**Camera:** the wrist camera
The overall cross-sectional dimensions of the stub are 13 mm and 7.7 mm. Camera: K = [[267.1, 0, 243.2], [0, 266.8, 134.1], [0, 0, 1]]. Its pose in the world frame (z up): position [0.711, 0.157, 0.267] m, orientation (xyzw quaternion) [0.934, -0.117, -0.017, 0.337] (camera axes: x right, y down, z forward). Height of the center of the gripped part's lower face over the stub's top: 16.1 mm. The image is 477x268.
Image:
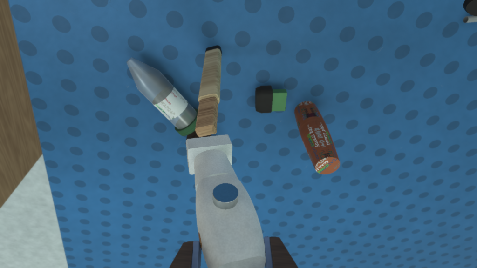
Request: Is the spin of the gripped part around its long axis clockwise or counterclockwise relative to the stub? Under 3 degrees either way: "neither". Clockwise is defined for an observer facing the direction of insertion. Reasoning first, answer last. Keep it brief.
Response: Across its leading end, its midline runs from [186, 151] to [228, 146]
Matched to the stub, that would run from [188, 156] to [227, 142]
So it's rolled about 18° clockwise
So: Clockwise

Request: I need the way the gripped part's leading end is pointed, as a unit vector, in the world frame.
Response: [-0.23, 0.01, -0.97]

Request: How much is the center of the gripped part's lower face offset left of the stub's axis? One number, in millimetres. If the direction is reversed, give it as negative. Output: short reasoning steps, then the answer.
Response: Leading end at [207, 149], stub at [205, 132]
Gap along the axis ≈ 16.1 mm
Pushed straight on, it lands at [209, 132]
Its miss has a component of 3.5 px right
Scale that way ≈ 1.58 px/mm
Offset = 3.5 / 1.58 = 2.2 mm
So: -2.2

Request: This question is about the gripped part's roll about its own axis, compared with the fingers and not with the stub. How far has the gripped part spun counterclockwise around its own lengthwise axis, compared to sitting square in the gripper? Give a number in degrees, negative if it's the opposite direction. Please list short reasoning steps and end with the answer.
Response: Across its leading end, its midline runs from [186, 151] to [228, 146]
Square in the fingers, that would run from [187, 153] to [228, 145]
So it's rolled about 5° clockwise
So: -5

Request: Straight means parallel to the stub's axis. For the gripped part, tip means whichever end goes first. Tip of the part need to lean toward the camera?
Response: Yes

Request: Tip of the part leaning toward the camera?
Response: No

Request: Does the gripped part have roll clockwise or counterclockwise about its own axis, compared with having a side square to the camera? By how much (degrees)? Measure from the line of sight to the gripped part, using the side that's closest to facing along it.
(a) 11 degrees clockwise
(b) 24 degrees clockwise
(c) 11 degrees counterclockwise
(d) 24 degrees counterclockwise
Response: a

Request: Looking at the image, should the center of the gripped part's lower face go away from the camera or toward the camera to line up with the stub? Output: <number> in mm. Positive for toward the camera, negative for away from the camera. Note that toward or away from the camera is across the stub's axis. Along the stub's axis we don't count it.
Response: -0.6

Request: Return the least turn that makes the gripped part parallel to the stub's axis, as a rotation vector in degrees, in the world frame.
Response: [0, -13, 0]

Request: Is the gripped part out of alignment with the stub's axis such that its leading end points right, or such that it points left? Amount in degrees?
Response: 12 degrees left

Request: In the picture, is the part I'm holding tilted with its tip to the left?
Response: Yes

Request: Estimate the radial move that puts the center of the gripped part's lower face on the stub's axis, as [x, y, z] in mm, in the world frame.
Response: [-2.3, 0.2, 0.0]

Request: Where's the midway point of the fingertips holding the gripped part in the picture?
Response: [231, 242]

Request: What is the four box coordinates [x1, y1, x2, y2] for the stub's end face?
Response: [197, 129, 213, 136]

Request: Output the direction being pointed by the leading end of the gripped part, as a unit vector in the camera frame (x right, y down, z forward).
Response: [-0.27, -0.58, 0.77]

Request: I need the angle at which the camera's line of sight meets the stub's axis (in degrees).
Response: 39
